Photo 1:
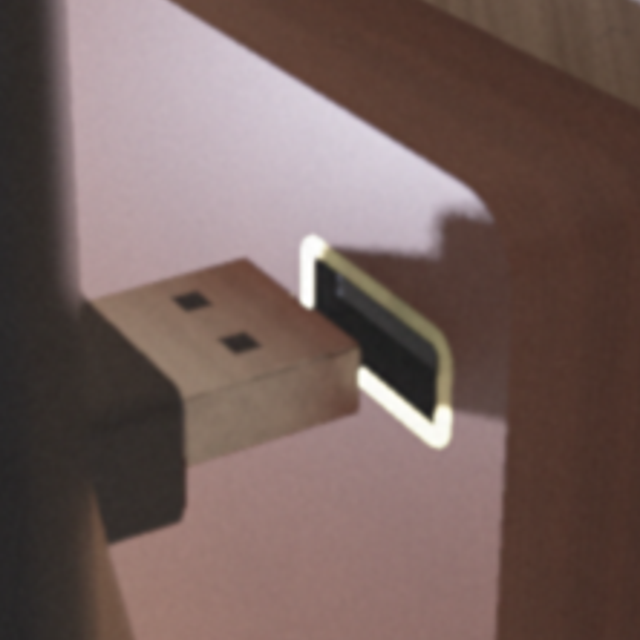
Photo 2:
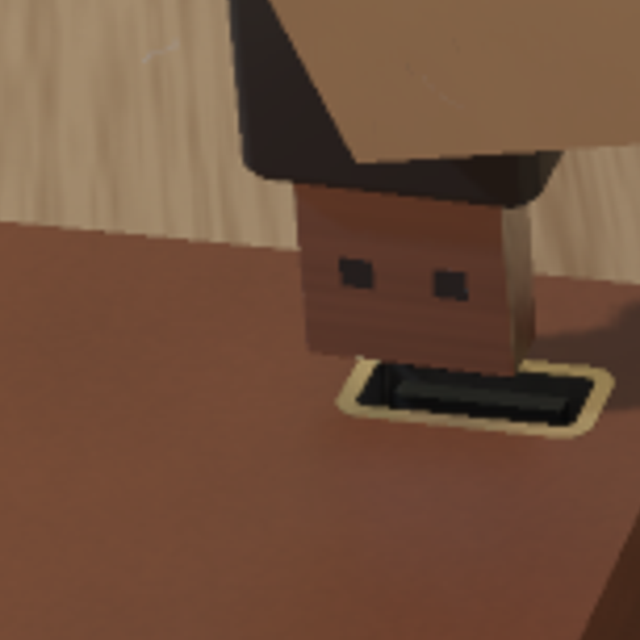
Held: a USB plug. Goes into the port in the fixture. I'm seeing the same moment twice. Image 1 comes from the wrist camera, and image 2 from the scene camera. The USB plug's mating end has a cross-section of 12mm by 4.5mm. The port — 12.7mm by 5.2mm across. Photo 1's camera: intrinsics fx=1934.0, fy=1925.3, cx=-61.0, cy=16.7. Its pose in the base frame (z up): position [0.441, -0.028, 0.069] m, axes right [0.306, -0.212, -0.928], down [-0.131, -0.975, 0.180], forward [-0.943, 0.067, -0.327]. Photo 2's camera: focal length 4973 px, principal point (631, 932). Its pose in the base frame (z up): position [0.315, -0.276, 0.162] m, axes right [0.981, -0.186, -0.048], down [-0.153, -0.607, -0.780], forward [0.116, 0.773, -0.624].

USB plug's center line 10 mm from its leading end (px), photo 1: (148, 376)
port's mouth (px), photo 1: (372, 337)
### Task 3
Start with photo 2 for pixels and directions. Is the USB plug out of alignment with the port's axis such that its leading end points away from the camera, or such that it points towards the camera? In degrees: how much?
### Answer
1.2° away
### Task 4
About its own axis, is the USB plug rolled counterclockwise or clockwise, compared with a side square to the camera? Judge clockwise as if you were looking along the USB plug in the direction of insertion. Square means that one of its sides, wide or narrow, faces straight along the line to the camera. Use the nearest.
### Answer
clockwise
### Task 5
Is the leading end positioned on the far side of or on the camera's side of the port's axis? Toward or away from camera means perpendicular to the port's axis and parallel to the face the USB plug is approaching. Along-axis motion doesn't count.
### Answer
far side
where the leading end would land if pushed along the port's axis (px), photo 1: (345, 319)
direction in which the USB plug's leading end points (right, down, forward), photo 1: [0.92, -0.20, 0.34]
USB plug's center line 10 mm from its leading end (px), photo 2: (411, 189)
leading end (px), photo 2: (421, 346)
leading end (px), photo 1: (302, 331)
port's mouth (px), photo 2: (475, 392)
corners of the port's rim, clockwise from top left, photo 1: (312, 250), (440, 348), (437, 430), (312, 327)
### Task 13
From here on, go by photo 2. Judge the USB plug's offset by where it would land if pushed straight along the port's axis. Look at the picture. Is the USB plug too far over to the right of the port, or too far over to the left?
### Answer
left
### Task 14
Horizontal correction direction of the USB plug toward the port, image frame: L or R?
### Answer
R
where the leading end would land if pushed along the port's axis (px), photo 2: (425, 390)
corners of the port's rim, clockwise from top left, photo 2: (380, 356), (598, 379), (573, 429), (352, 405)
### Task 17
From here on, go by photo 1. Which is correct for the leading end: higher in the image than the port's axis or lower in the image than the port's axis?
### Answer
higher
